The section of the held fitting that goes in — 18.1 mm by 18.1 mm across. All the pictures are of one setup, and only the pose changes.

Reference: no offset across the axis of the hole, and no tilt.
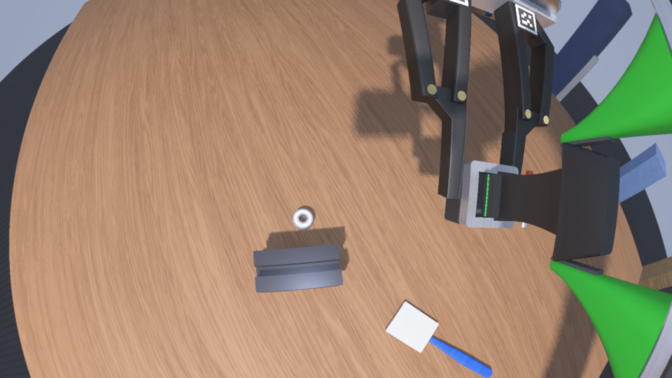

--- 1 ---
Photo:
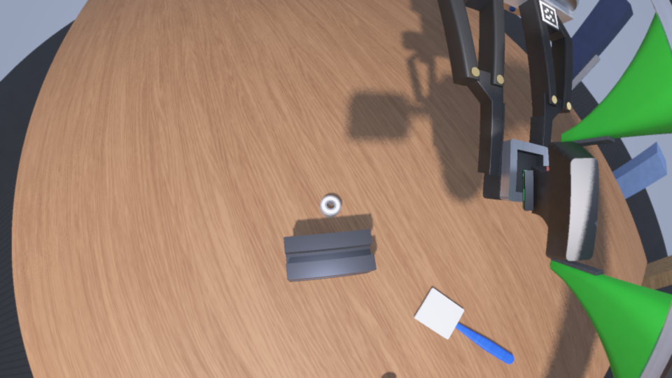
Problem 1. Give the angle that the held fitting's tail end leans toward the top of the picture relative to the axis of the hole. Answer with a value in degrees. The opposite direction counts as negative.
-4
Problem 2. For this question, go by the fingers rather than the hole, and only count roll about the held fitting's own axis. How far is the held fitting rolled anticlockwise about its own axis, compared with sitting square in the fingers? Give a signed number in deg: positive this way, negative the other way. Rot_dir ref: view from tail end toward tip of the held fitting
+6
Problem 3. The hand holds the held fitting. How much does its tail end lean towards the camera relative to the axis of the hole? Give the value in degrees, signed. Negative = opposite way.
+34
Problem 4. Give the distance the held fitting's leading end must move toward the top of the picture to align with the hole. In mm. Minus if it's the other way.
+8
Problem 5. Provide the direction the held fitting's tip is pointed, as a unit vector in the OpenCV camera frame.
[0.52, -0.10, 0.85]

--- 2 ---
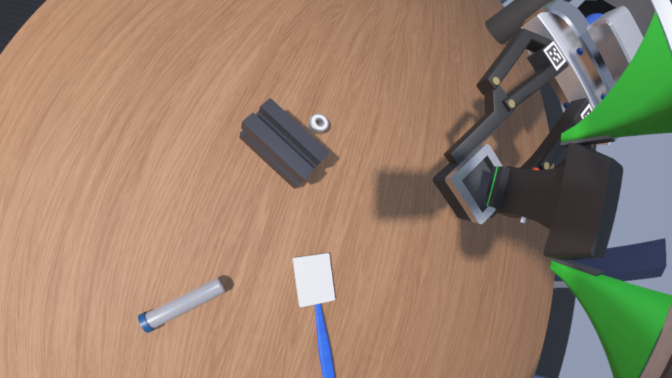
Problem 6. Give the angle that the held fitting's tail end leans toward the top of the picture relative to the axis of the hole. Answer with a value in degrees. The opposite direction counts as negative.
-3
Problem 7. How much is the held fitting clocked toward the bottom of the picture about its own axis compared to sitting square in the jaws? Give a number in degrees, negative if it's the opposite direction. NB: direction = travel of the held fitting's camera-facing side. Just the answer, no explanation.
-11
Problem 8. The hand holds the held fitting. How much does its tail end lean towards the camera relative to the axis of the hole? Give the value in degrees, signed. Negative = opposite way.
+5
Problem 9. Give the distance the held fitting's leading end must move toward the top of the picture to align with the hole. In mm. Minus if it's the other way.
+3
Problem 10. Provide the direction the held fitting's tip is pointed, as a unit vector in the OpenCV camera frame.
[0.04, -0.08, 1.00]

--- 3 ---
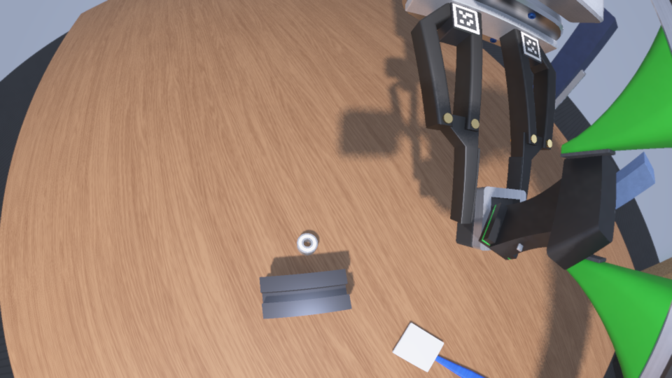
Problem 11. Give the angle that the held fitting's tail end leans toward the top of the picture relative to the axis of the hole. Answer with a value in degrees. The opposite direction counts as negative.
+15
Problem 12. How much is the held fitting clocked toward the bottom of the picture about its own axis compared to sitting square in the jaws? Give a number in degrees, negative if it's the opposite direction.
-29
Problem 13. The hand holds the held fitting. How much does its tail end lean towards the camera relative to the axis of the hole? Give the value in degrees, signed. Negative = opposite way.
+5
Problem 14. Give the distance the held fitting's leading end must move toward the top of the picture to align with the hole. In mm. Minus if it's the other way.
+7
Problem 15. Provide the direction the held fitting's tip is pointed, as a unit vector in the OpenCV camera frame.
[-0.03, 0.31, 0.95]

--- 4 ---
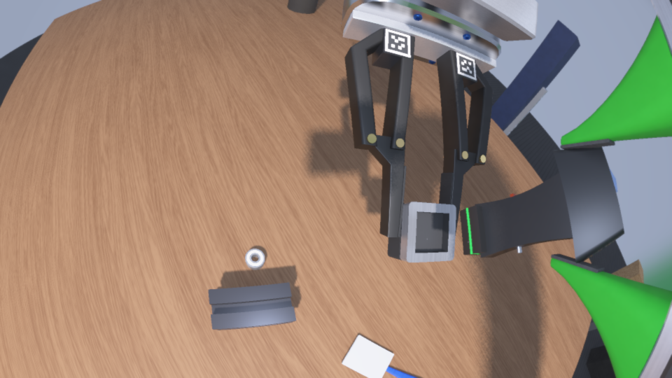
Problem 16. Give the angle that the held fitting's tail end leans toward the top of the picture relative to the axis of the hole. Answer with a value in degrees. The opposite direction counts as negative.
+13
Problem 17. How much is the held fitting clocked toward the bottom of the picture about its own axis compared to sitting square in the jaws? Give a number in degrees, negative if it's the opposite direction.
-7
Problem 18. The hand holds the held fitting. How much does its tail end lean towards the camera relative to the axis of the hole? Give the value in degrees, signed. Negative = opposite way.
-13
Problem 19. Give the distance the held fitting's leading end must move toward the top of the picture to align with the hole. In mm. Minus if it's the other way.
0
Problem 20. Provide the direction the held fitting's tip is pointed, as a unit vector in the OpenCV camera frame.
[-0.45, 0.31, 0.84]
